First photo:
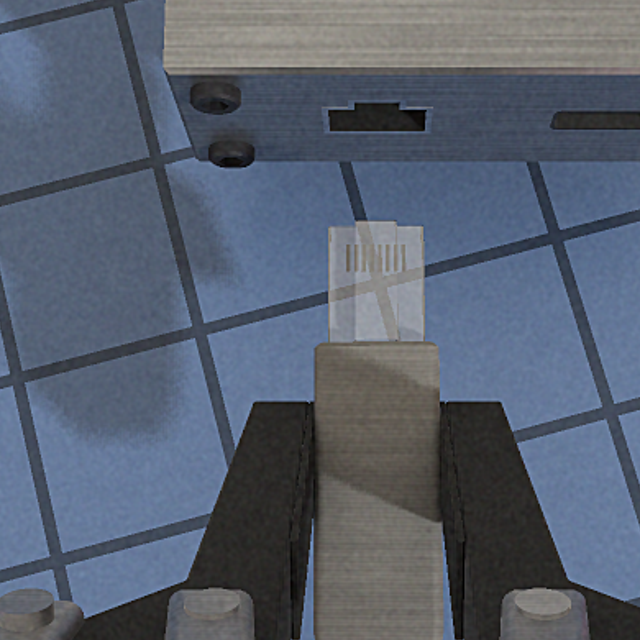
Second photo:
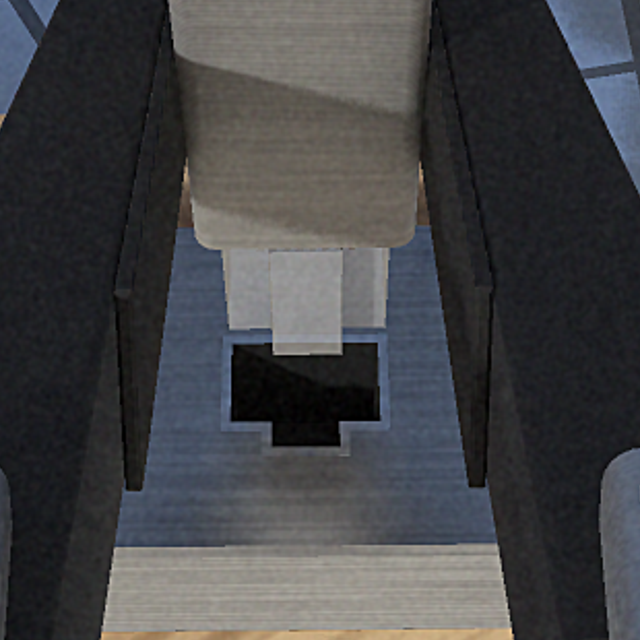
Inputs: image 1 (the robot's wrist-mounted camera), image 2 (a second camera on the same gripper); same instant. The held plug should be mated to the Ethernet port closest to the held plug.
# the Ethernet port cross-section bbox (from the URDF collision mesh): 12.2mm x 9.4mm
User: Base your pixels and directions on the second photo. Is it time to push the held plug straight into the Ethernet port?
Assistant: Yes. It's lined up and straight, so guide it straight in.
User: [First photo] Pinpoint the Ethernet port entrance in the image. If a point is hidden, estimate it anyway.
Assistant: x=377, y=120
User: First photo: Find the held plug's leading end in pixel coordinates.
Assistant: x=375, y=233
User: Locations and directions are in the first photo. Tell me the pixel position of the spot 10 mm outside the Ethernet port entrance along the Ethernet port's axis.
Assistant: x=377, y=195
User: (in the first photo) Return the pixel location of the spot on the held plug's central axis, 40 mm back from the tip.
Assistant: x=378, y=559
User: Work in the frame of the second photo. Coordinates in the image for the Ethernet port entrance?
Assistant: x=305, y=382
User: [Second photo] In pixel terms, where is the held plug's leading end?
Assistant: x=306, y=290
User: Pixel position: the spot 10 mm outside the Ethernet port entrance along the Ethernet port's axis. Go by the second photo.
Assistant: x=304, y=322
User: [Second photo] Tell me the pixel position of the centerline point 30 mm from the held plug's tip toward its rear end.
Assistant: x=302, y=47
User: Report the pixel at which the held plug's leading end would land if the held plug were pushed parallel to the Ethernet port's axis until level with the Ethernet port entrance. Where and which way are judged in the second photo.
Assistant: x=307, y=381
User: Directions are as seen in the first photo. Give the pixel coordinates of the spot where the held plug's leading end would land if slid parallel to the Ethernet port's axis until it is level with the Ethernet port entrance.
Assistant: x=375, y=120
